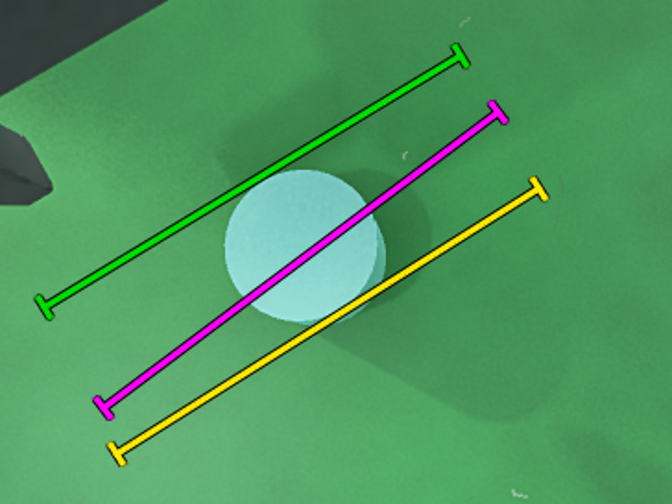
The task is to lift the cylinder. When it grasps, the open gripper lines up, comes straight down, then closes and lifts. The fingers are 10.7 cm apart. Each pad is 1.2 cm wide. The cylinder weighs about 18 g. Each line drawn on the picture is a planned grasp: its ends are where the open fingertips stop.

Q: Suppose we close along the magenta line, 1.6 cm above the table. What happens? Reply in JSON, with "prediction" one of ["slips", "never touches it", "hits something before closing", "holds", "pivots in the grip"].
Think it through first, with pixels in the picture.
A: Open fingertips: (103, 408) and (498, 112)
Way in: clear.
The fingers overlap it by 0.9 cm from their tips.
Width at the pads: 3.1 cm
Once gripped, the pads press on it head-on.
Weight: about 18 g
Center of mass: (310, 251), 0.1 cm horizontally from the middle of where it's gripped
The pads can hold that.
Answer: {"prediction": "holds"}
